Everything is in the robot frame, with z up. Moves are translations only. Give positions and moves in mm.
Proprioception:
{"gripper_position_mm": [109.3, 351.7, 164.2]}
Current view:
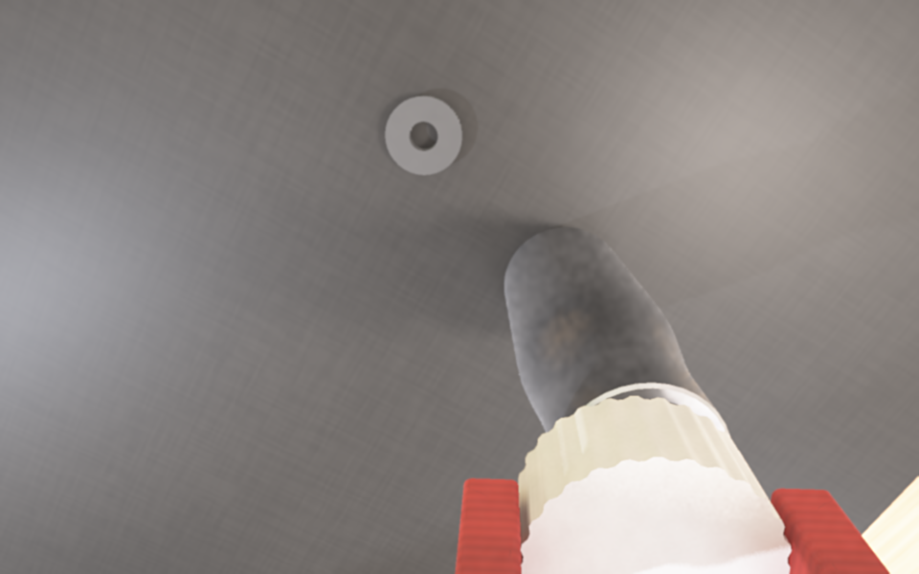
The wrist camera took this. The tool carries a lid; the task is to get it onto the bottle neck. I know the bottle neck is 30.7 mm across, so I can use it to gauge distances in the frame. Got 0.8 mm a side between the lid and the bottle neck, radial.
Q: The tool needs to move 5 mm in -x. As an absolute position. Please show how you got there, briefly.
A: Now at [109.3, 351.7, 164.2]
Move by [-5.0, 0.0, 0.0]
x: 109.3 - 5.0 = 104.3
y: 351.7 + 0.0 = 351.7
z: 164.2 + 0.0 = 164.2
Answer: [104.3, 351.7, 164.2]
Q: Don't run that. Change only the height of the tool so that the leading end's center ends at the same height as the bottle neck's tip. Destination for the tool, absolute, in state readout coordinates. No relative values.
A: [109.3, 351.7, 156.2]
